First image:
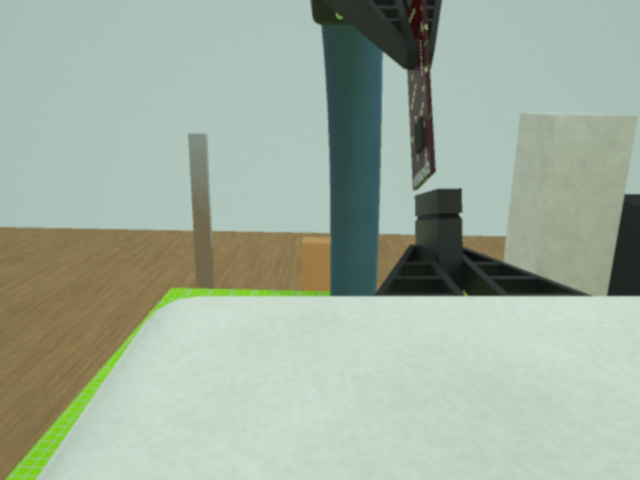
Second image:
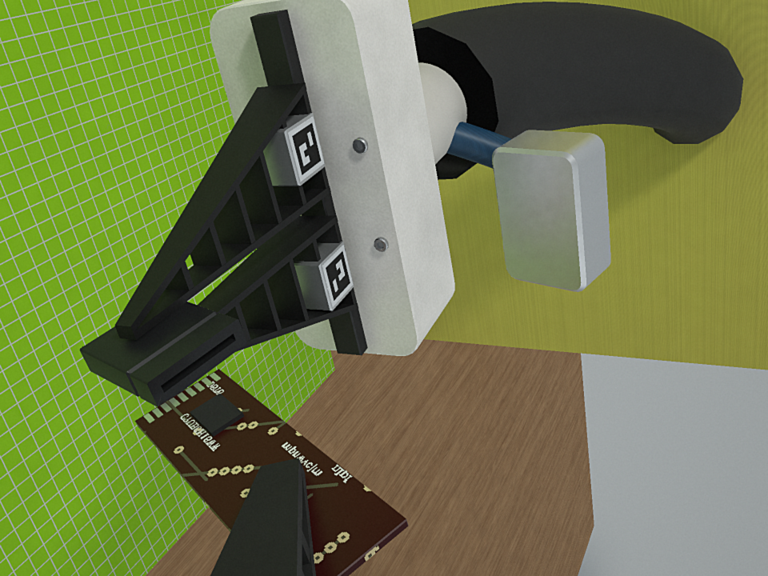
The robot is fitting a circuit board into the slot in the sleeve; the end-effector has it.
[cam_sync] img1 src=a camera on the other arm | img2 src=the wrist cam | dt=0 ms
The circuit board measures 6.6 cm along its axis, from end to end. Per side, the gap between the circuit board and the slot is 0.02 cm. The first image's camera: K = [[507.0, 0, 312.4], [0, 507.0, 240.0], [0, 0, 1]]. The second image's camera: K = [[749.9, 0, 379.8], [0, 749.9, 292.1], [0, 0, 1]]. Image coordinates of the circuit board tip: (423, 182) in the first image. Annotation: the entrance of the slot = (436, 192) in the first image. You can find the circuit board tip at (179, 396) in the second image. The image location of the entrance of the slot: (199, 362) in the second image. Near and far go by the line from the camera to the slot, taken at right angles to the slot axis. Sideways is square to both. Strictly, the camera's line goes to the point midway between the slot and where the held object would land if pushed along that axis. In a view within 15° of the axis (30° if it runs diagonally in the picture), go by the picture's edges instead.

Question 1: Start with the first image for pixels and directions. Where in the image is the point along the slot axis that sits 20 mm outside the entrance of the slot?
(435, 127)

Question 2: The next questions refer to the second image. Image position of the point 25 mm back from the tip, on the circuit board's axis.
(231, 446)

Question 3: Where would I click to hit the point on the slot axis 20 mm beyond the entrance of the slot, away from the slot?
(256, 386)

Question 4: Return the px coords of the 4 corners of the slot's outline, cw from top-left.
(160, 385), (233, 333), (235, 340), (164, 392)

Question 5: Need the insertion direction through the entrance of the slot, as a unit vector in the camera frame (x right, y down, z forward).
[-0.74, -0.20, 0.64]

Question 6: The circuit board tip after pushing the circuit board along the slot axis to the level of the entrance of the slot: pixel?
(168, 391)

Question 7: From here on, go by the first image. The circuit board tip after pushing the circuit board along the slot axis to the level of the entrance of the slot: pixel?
(423, 194)

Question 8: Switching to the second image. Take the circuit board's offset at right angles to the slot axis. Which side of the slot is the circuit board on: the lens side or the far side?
the lens side

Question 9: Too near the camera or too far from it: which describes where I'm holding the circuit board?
Too near the camera.

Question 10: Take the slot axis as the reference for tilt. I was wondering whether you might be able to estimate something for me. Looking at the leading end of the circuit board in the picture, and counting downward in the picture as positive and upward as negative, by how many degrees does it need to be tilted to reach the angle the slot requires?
+9°

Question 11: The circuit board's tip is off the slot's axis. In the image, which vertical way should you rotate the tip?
Down

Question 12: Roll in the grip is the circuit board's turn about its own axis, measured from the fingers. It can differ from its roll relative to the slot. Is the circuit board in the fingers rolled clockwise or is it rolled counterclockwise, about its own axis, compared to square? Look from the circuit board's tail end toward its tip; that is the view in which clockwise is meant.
counterclockwise

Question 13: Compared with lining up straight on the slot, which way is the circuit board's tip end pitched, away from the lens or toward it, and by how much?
Away from the lens, 7°

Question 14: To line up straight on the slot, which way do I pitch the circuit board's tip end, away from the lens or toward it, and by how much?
Toward the lens, 7°

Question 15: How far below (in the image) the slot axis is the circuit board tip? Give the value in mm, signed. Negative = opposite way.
9
